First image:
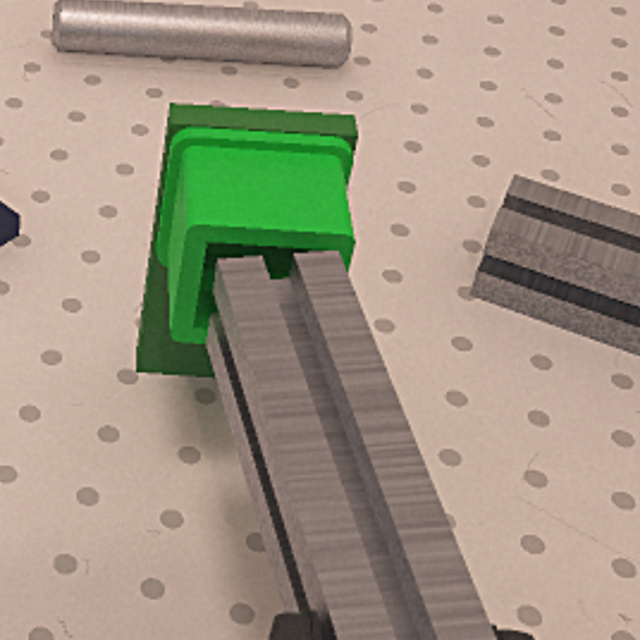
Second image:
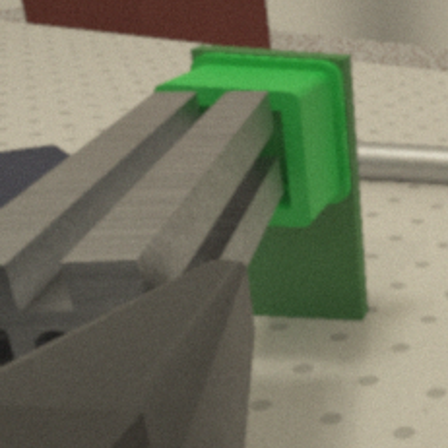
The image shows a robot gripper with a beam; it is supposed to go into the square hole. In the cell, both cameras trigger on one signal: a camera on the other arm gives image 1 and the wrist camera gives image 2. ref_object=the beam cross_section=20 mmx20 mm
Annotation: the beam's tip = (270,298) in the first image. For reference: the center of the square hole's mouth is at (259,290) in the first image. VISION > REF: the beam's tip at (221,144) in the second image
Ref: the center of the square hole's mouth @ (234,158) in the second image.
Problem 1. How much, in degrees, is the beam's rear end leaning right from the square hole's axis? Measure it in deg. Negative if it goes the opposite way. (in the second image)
9.8
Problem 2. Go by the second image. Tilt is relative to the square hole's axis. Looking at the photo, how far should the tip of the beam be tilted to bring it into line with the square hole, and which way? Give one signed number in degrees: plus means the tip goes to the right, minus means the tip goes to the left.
9.8°
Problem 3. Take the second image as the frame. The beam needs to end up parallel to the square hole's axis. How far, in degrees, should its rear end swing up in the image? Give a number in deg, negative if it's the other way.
1.0
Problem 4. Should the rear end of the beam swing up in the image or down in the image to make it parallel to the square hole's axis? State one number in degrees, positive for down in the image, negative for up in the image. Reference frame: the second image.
-1.0
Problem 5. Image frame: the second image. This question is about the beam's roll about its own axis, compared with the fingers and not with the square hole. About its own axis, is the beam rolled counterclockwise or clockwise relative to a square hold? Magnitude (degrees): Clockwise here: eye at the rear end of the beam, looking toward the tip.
counterclockwise, 2.0 degrees
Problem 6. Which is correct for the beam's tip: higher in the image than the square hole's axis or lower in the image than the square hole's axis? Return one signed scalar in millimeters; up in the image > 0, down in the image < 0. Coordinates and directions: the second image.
4.7
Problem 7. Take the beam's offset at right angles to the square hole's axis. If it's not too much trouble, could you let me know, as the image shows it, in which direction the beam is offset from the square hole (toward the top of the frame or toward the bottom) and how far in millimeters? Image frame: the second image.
Toward the top of the frame, 4.7 mm
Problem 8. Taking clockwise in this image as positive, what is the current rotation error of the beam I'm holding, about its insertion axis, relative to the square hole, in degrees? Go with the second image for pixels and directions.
-2.0°
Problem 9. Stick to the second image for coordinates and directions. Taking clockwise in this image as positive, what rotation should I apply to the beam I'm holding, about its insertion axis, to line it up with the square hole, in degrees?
+2.0°
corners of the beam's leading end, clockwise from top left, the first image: (217,259), (338,250), (321,335), (206,344)
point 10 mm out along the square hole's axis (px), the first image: (264,331)
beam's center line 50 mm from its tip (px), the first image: (356,547)
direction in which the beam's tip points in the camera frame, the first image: [-0.09, -0.65, 0.76]
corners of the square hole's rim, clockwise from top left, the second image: (174,103), (281,110), (291,209), (190,204)
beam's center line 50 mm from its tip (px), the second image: (142,241)
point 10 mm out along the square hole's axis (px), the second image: (214,172)
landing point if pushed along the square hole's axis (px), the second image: (234,135)
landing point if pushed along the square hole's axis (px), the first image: (267,270)
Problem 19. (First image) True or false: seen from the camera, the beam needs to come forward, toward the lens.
False
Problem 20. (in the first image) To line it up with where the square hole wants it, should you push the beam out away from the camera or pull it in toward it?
Push out
